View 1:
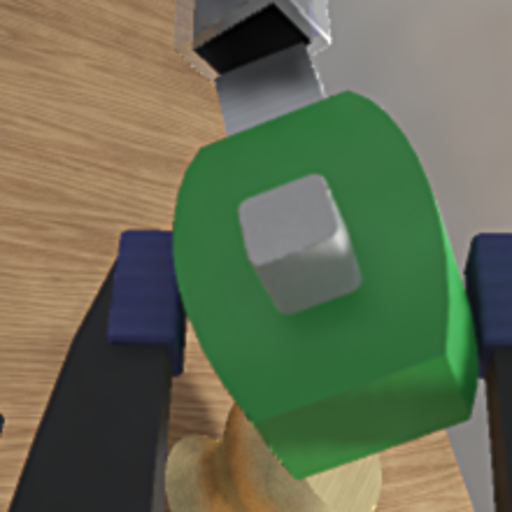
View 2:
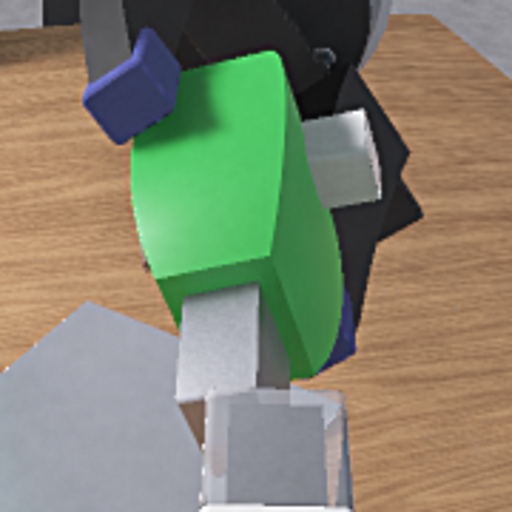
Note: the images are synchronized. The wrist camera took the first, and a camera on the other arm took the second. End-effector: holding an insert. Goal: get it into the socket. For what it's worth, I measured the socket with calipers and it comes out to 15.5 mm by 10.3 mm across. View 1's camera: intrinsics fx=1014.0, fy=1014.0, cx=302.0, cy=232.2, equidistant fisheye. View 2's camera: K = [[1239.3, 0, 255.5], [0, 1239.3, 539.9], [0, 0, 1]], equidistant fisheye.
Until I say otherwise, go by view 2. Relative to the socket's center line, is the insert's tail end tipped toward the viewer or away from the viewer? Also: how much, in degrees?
10° toward

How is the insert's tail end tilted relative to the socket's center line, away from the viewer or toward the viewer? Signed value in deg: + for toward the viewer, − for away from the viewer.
10

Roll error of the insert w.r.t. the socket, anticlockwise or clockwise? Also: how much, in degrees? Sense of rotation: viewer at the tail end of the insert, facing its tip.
17° clockwise

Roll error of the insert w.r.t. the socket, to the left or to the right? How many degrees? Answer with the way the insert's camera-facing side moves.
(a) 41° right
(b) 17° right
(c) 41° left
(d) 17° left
d

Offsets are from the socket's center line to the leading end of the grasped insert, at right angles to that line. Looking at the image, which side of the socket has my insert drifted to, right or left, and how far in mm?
Left, 4.6 mm

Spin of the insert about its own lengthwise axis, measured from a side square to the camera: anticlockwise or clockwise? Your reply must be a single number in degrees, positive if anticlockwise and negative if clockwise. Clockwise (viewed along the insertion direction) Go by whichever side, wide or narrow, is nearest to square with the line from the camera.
-18

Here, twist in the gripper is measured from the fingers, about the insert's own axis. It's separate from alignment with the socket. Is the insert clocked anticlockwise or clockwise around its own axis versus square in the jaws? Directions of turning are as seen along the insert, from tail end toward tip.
anticlockwise

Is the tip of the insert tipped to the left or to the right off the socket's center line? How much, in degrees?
0°

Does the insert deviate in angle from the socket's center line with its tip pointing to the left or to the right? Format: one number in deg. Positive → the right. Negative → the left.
0
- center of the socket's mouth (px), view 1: (252, 46)
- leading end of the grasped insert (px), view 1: (269, 81)
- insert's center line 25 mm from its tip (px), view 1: (300, 189)
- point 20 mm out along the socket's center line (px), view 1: (255, 139)
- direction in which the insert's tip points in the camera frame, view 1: [-0.19, -0.70, 0.69]
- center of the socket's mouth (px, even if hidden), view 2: (273, 457)
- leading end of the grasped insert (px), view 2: (234, 436)
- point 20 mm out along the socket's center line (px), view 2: (272, 354)
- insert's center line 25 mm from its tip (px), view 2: (239, 289)
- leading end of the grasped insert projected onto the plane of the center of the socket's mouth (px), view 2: (233, 458)
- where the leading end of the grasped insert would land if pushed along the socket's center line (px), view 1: (268, 64)
